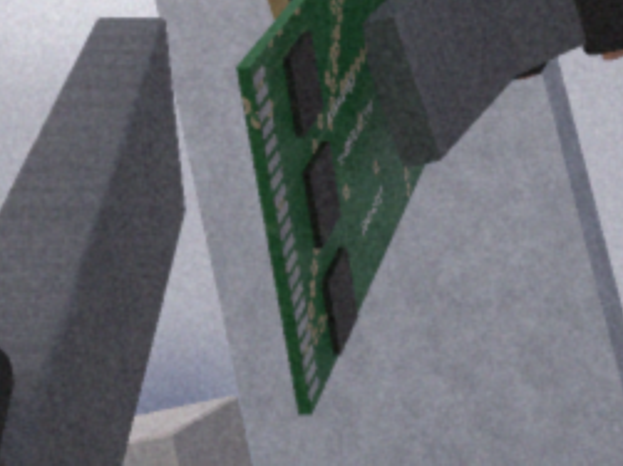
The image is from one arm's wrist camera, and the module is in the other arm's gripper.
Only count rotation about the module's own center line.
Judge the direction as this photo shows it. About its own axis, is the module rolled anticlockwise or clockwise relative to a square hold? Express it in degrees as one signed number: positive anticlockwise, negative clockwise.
-12

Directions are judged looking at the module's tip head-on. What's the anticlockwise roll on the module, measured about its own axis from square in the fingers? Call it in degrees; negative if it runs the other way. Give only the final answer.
-12

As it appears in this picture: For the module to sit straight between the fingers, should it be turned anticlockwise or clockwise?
anticlockwise

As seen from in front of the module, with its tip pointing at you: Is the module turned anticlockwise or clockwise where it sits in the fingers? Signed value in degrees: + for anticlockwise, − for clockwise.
-12
